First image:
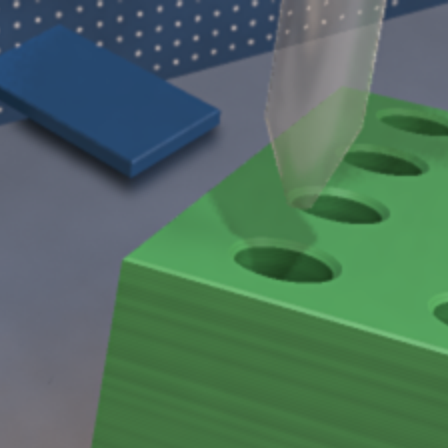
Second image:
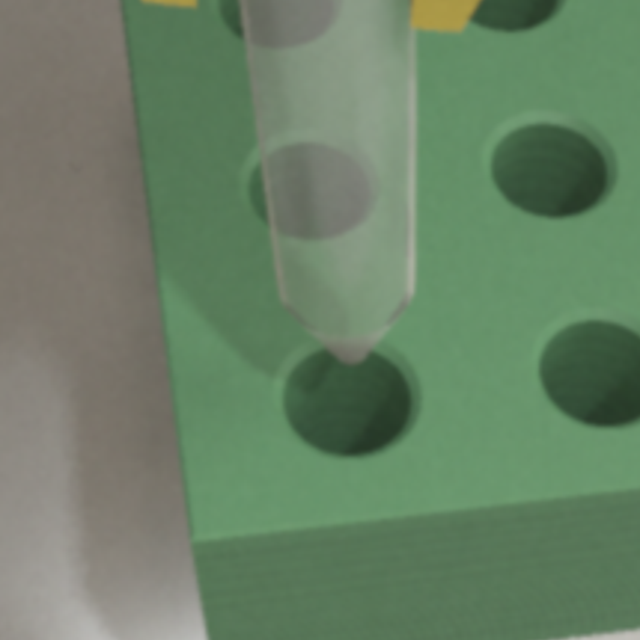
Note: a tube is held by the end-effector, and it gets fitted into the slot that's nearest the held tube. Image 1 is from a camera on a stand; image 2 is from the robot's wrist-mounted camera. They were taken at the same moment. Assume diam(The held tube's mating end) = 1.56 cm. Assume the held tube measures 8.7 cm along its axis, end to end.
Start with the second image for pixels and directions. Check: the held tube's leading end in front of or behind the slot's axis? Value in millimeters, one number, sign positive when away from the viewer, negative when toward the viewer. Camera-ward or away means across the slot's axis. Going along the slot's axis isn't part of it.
0.3

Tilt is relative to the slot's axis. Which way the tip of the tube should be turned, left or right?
It should be turned to the left.
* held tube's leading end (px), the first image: (299, 205)
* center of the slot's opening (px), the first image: (285, 259)
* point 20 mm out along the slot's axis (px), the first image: (311, 144)
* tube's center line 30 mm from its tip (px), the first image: (330, 18)
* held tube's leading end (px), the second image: (350, 350)
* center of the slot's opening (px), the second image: (347, 394)
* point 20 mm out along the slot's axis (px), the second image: (351, 301)
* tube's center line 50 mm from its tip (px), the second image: (330, 38)
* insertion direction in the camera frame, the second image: [-0.09, 0.38, 0.92]
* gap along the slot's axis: 9.7 mm
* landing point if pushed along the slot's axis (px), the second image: (349, 393)
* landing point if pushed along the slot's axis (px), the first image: (286, 259)

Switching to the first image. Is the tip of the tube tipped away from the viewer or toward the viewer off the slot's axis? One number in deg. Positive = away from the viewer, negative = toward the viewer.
-1
